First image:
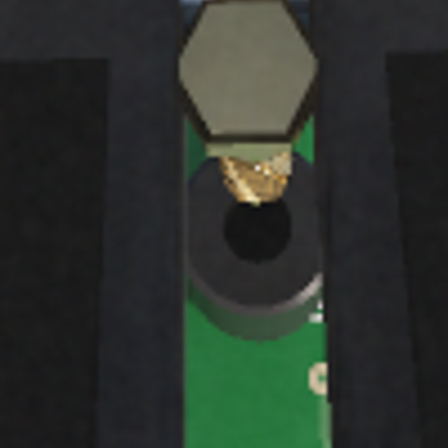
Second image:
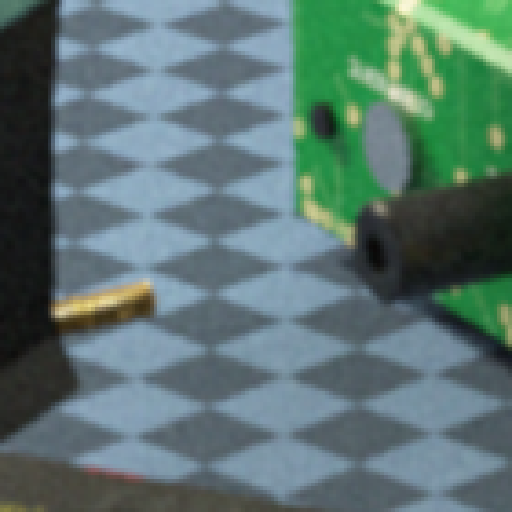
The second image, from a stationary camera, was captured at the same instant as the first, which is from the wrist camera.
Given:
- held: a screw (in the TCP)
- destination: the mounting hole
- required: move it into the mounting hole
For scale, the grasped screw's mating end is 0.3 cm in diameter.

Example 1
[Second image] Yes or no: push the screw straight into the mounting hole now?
Yes. It's lined up and straight, so push it straight in.
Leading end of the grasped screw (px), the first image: (256, 166)
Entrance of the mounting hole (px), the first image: (257, 225)
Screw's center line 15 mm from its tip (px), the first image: (249, 97)
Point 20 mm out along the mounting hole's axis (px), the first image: (256, 154)
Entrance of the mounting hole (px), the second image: (375, 254)
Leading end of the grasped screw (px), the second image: (148, 299)
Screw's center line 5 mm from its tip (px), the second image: (93, 311)
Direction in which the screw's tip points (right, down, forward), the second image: [0.86, -0.26, 0.45]
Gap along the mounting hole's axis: 21 mm
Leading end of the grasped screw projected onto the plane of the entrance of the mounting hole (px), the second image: (375, 247)
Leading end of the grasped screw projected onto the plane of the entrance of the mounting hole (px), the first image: (257, 237)
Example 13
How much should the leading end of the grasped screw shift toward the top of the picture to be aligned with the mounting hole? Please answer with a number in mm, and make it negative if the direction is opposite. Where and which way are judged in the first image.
1
